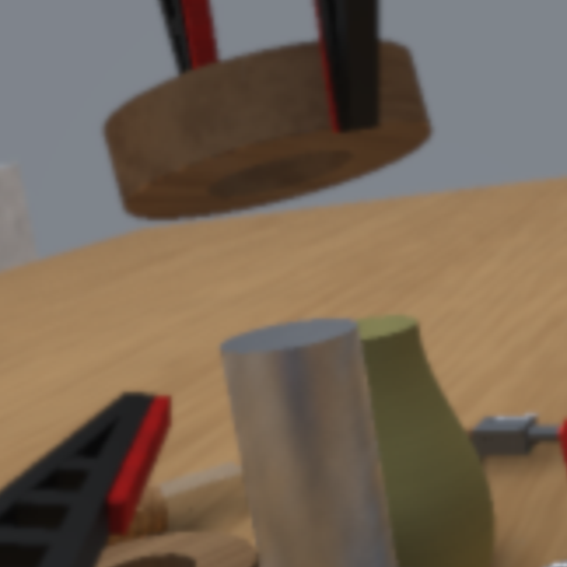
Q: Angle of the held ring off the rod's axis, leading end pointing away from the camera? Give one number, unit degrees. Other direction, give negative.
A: -14
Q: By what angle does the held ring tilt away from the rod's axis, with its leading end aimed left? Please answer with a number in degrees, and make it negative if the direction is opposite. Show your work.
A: Leading end at [280, 174]
10 mm back along its center line: [266, 120]
If it were straight, that would be at [271, 117]
The difference has a component of 5.2 px left
At about 5.69 px/mm, that's 5.2 / 5.69 = 0.9 mm
Its back end leans asin(0.9 / 10) = 5° that way, so its leading end points right
Answer: -5
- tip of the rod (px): [289, 334]
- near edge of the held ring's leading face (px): [272, 140]
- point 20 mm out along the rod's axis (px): [270, 226]
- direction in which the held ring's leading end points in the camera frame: [0.26, 0.96, -0.05]
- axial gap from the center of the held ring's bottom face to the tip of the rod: 28.8 mm
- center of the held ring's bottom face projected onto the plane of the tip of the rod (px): [307, 332]
